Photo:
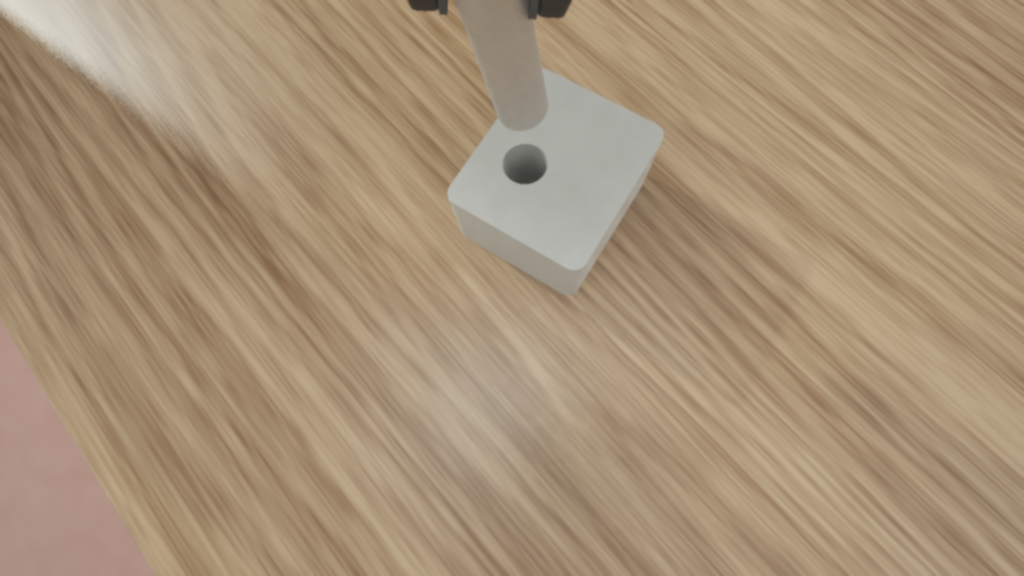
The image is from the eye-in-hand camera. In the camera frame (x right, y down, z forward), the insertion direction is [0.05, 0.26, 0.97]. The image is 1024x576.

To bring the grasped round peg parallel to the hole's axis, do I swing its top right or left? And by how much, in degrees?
7.2 deg right
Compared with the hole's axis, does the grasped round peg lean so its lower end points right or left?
right
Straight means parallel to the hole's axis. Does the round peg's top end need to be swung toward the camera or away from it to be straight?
The top end needs to be swung away from the camera.
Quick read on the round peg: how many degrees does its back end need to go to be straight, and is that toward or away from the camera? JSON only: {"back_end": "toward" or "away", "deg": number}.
{"back_end": "away", "deg": 2.3}
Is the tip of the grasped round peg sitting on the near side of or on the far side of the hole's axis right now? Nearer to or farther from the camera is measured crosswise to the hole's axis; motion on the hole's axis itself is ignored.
far side
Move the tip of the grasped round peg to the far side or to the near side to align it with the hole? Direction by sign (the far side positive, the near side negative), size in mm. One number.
-1.5
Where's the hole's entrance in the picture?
(525, 163)
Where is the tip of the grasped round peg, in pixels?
(522, 109)
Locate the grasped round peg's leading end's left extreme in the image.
(501, 112)
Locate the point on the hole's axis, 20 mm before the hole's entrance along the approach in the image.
(523, 124)
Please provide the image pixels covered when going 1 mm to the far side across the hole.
3.1
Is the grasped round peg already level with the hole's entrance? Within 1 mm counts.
no
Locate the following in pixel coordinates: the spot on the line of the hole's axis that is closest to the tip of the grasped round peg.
(522, 114)
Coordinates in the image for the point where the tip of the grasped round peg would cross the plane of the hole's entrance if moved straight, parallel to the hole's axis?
(524, 159)
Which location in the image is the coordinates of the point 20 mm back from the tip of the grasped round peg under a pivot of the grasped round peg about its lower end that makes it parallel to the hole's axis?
(520, 51)
